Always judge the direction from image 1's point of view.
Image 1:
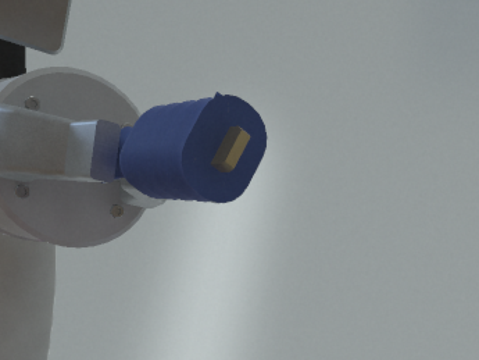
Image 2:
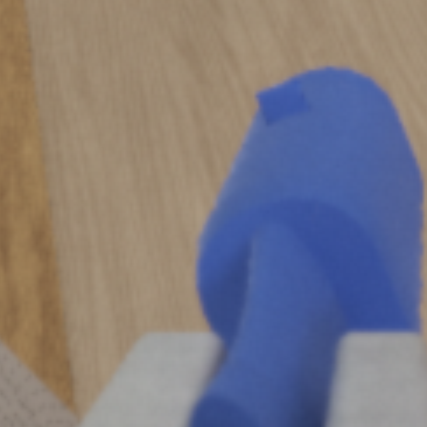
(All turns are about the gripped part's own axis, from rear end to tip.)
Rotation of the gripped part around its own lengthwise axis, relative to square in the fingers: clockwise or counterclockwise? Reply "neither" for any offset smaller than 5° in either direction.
clockwise
